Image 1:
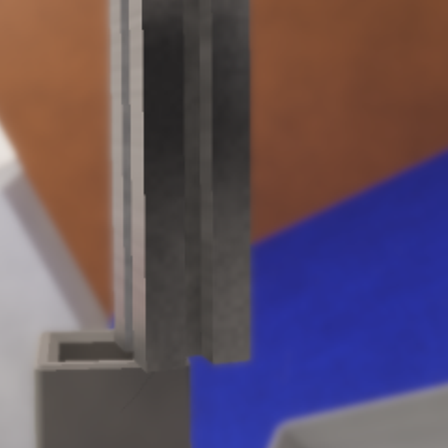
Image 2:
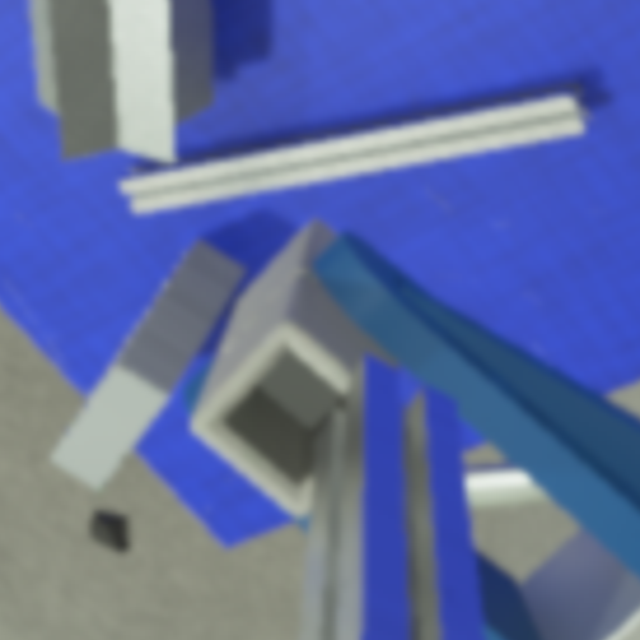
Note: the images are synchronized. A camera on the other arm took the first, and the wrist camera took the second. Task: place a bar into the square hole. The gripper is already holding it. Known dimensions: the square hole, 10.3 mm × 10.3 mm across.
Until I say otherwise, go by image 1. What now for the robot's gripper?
Tilt the bar's rear end 2° away from the camera, pivoting on its tip. Twist it 13° clockwise, as seen from its rear end. Shift the bar 6.9 mm left and 5.8 mm away from the camera. Then slide it straight in.
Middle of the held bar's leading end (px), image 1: (179, 350)
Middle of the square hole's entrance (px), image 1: (108, 344)
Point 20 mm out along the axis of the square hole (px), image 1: (106, 148)
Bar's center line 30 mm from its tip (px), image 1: (176, 30)
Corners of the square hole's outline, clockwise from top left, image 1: (58, 334), (154, 331), (165, 356), (57, 359)
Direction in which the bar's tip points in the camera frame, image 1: [0.01, 1.00, 0.07]
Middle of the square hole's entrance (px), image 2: (293, 421)
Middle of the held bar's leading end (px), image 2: (386, 419)
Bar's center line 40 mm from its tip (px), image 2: (388, 585)
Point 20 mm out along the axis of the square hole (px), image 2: (278, 489)
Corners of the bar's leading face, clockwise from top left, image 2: (365, 353), (456, 400), (406, 484), (316, 439)
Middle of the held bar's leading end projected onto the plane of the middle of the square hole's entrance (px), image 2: (386, 417)
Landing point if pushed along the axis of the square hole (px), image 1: (179, 359)
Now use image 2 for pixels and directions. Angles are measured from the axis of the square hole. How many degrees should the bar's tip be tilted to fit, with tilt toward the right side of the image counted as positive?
2°
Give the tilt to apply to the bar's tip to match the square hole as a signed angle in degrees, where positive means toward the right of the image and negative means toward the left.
+2°
